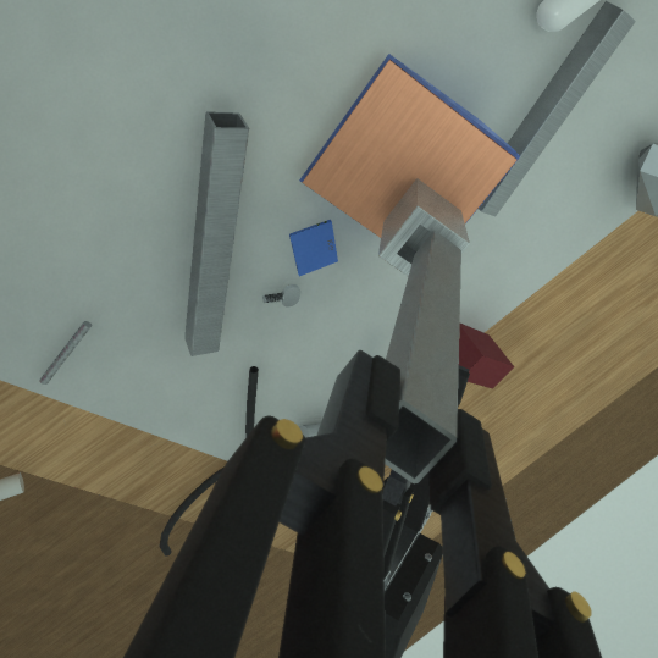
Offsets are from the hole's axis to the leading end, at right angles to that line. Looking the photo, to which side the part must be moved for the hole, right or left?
Left
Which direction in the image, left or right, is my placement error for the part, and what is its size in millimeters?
Right, 5.8 mm
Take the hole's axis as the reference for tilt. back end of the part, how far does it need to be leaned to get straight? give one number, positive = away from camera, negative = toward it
+3°
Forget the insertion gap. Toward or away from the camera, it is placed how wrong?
Too far away from the camera
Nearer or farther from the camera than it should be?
farther
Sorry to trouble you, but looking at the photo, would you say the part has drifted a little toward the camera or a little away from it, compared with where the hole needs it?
away
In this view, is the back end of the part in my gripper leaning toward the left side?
Yes
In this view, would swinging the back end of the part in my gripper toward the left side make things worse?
Yes
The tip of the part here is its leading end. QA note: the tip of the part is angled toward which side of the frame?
Right
